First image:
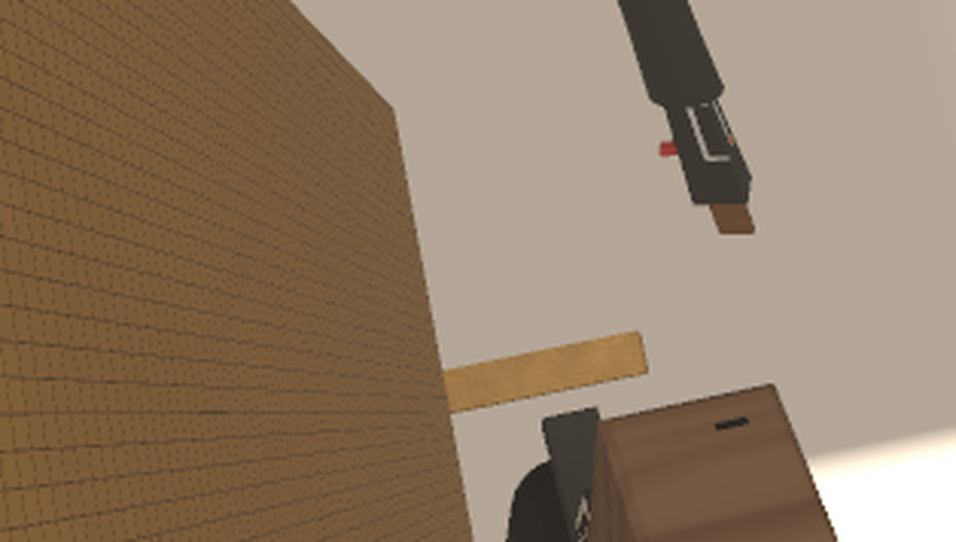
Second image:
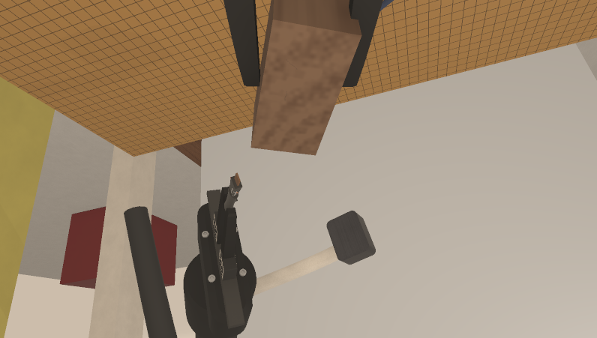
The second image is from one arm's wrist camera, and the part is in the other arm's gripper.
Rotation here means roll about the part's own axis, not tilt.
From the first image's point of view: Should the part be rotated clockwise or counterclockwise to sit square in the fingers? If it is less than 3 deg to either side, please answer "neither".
counterclockwise
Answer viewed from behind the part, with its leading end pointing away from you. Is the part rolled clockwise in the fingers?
yes
